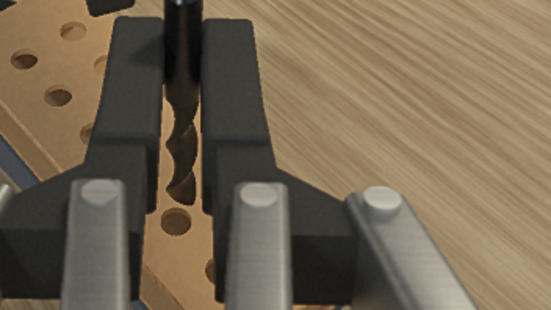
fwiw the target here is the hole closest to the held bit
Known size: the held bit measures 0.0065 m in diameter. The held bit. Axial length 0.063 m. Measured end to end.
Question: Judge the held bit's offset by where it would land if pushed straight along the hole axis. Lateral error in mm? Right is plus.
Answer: 0.9 mm
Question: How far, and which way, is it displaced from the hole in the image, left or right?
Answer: 0.9 mm right
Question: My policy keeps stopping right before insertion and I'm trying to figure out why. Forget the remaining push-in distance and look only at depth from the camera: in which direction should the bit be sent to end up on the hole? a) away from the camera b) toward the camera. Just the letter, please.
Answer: a
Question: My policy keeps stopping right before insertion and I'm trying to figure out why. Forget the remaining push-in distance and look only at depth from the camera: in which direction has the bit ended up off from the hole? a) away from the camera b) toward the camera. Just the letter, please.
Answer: b
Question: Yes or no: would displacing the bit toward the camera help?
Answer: No
